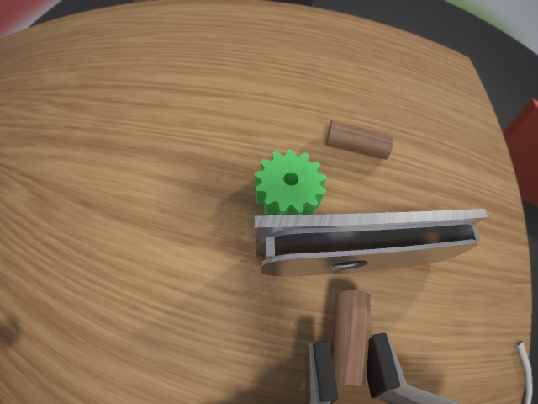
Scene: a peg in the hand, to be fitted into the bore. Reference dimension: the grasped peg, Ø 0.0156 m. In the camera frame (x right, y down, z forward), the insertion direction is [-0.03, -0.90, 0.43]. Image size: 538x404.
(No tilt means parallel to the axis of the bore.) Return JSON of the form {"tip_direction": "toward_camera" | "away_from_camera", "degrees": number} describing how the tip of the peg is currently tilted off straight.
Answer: {"tip_direction": "away_from_camera", "degrees": 15}
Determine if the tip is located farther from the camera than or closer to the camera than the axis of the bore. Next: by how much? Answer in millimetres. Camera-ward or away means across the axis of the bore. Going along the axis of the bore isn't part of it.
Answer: Can't tell exactly from this view: somewhere between 3.0 mm farther and 13.0 mm farther. I'd look again from closer, or from another side.
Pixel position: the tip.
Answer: [352, 296]
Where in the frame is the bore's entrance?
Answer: [348, 265]
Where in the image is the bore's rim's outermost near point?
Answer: [348, 261]
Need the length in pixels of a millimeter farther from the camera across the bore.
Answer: 0.4
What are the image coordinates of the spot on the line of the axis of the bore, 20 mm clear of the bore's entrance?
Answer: [353, 312]
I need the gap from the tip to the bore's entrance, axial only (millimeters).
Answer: 12.9 mm
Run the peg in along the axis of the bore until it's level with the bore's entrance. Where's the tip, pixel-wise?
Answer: [350, 268]
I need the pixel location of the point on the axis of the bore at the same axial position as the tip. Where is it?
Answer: [351, 295]
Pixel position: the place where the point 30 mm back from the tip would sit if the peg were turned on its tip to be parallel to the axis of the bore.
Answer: [357, 362]
